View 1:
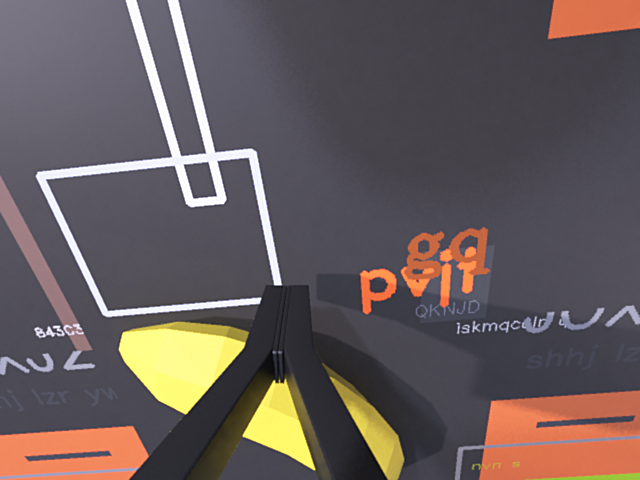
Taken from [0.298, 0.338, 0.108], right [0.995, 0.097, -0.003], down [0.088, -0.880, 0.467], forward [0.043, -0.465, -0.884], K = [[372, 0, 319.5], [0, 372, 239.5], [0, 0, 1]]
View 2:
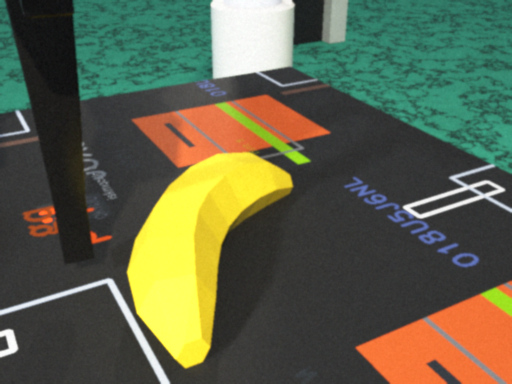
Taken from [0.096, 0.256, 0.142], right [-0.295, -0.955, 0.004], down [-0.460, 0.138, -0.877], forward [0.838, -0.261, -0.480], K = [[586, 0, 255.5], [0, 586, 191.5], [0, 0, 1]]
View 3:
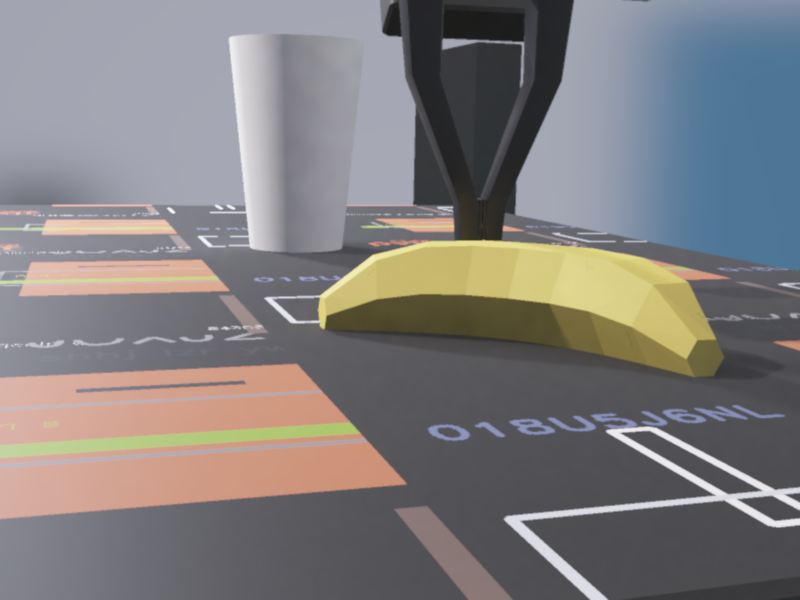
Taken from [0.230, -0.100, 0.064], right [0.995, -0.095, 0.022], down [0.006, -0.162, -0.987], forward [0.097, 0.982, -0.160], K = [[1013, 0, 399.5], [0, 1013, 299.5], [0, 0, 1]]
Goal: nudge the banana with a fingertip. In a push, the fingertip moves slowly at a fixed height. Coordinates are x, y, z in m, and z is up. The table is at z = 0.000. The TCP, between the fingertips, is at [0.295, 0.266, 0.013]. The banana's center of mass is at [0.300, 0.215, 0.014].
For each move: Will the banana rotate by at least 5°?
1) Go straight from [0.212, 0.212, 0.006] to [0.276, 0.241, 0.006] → Yes
